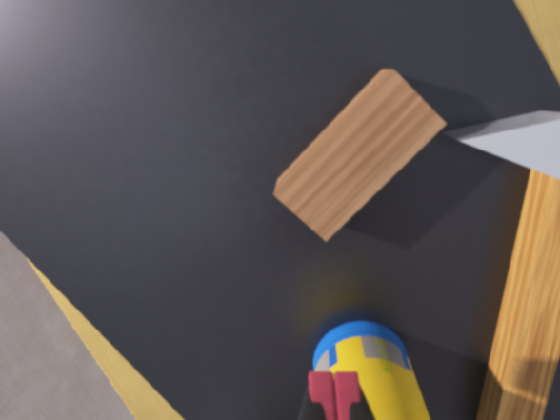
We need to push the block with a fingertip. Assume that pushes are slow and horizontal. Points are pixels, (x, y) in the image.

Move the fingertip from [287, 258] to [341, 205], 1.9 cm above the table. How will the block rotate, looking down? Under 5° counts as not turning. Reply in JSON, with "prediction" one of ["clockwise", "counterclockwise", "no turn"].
{"prediction": "counterclockwise"}
